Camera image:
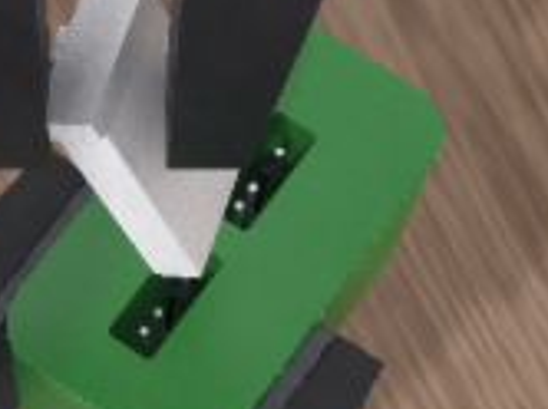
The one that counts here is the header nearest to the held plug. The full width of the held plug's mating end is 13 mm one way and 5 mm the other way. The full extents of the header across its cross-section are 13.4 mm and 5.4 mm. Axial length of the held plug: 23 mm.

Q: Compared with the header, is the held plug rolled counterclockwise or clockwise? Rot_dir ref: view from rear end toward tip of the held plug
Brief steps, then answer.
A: Across its tip, its midline runs from (177, 277) to (222, 154)
Matched to the header, that would run from (161, 273) to (238, 157)
So it's rolled about 16° counterclockwise
Answer: Counterclockwise

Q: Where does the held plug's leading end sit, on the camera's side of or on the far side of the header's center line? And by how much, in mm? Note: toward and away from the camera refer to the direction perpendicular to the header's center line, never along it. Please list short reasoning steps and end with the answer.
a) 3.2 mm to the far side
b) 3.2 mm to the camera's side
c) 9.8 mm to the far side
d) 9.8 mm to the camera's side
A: Tip at (199, 215), header at (165, 296)
Gap along the axis ≈ 10.5 mm
Pushed straight in, it lands at (192, 269)
Its miss has a component of 29.3 px away from the camera
Scale that way ≈ 9.19 px/mm
Offset = 29.3 / 9.19 = 3.2 mm
Answer: a

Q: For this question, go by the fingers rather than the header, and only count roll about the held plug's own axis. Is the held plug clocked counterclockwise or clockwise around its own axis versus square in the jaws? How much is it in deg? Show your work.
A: Across its tip, its midline runs from (177, 277) to (222, 154)
Square in the fingers, that would run from (201, 275) to (198, 158)
So it's rolled about 21° clockwise
Answer: 21° clockwise

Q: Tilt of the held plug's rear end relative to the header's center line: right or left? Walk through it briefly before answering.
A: Tip at (199, 215)
20 mm back along its center line: (109, 71)
If it were straight, that would be at (217, 82)
The difference has a component of 110.1 px left
At about 12.76 px/mm, that's 110.1 / 12.76 = 8.6 mm
Its rear end leans asin(8.6 / 20) = 25° that way, so its tip points right
Answer: Left

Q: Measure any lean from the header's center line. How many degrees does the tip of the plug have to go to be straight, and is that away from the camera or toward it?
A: 4°, away from the camera

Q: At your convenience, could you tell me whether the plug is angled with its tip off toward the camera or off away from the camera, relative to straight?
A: Toward

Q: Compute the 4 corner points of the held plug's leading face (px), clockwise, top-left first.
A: (198, 153), (246, 155), (201, 279), (153, 275)
